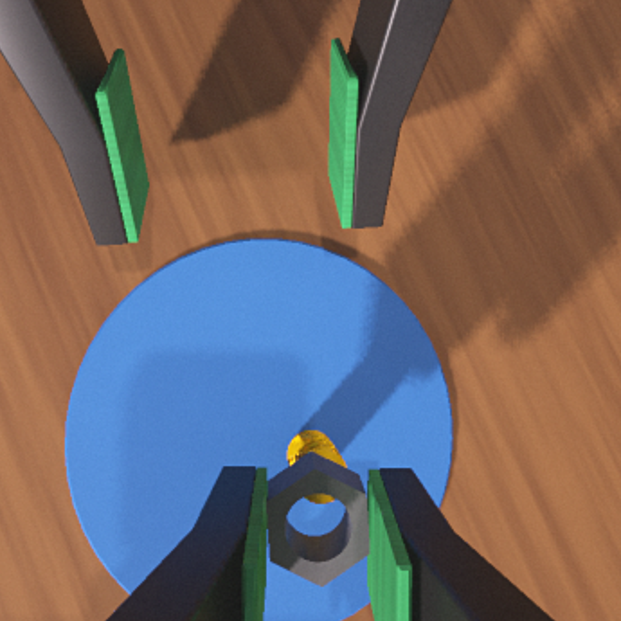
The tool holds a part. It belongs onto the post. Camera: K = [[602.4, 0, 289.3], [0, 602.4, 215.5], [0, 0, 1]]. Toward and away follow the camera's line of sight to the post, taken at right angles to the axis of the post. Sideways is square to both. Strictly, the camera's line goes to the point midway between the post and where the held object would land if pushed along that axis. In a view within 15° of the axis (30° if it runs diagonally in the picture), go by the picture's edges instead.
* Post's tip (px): [321, 476]
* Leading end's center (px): [314, 504]
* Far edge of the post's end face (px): [333, 501]
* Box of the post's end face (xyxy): [295, 448, 348, 504]
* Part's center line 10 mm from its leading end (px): [318, 527]
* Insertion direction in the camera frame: [-0.09, 0.14, 0.99]
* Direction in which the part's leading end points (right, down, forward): [-0.03, 0.04, 1.00]
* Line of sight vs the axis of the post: 17°
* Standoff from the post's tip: 3.7 mm
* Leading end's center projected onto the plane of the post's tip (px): [312, 498]
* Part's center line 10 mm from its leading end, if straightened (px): [321, 521]

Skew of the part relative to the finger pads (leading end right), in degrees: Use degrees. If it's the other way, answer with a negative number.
-2

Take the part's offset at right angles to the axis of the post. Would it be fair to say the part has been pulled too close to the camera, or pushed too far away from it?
pushed

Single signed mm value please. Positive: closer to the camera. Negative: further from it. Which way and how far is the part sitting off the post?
-3.2

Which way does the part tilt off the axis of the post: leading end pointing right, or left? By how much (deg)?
6° right

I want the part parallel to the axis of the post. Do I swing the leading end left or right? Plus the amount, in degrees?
6° left
